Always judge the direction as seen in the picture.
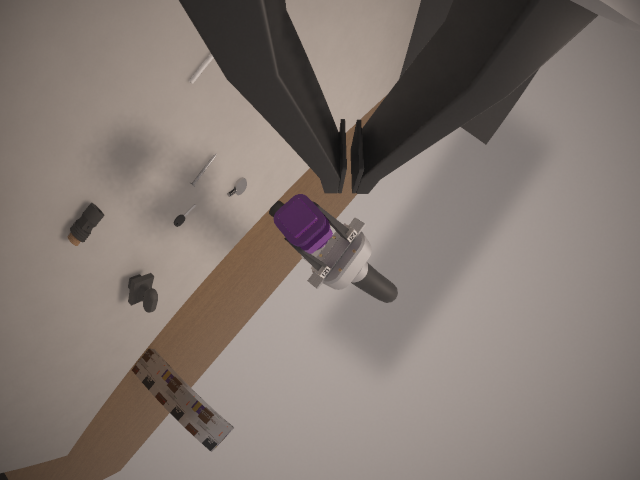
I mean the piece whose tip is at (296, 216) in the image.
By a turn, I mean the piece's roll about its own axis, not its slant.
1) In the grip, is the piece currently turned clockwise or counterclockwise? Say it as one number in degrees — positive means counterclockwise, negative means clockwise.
-12
